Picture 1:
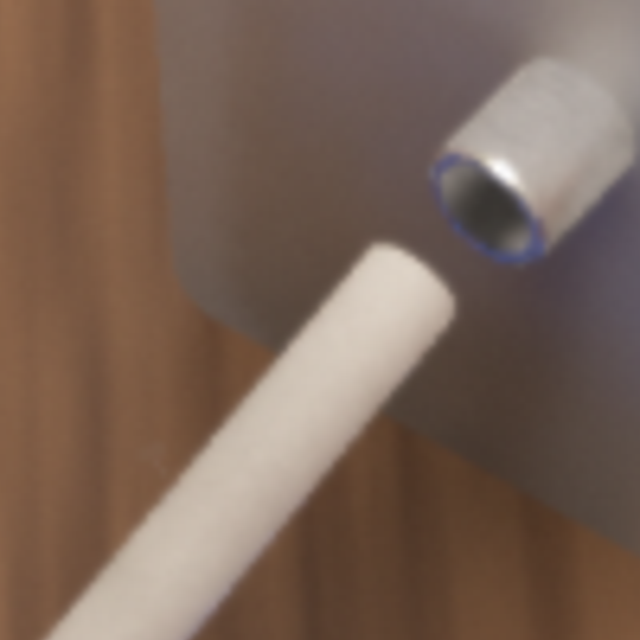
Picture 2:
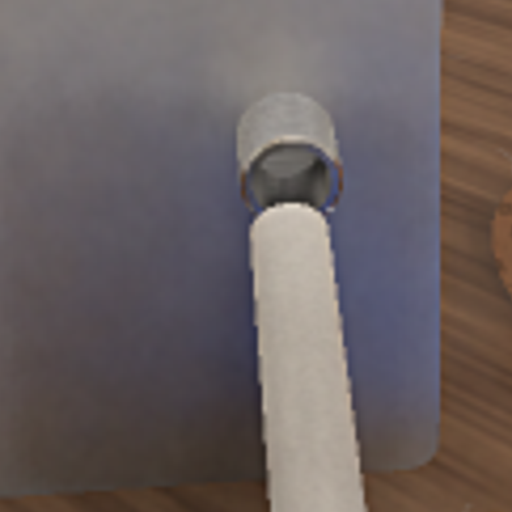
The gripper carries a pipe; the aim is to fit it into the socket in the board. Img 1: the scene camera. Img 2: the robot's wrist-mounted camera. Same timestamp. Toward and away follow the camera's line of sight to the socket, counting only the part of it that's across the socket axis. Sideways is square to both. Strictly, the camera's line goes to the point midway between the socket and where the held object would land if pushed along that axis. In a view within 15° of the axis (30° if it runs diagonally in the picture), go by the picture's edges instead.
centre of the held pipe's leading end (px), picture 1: [412, 282]
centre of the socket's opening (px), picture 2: [291, 184]
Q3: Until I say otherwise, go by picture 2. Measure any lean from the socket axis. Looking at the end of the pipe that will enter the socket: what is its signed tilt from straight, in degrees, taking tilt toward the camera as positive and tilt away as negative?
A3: 11°
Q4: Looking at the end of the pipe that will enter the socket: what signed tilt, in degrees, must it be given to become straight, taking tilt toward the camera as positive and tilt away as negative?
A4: -11°
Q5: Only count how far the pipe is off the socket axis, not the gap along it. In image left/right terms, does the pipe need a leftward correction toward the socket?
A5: No
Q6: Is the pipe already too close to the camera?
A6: No
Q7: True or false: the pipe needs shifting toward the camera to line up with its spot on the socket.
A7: True
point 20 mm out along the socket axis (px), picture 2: [306, 281]
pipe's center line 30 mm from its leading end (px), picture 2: [312, 458]
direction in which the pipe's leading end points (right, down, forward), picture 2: [-0.04, -0.65, 0.76]
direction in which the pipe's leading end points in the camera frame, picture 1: [0.60, -0.71, 0.37]
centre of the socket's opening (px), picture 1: [484, 209]
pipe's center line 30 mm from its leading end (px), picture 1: [163, 583]
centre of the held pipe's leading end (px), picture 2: [289, 233]
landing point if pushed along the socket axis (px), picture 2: [284, 198]
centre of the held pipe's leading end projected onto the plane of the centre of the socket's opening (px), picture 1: [476, 218]
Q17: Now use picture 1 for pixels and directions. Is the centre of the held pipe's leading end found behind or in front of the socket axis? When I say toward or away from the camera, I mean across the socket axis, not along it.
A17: behind
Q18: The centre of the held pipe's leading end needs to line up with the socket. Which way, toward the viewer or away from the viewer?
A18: toward
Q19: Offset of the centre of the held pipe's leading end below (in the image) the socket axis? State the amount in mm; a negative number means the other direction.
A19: 0.0
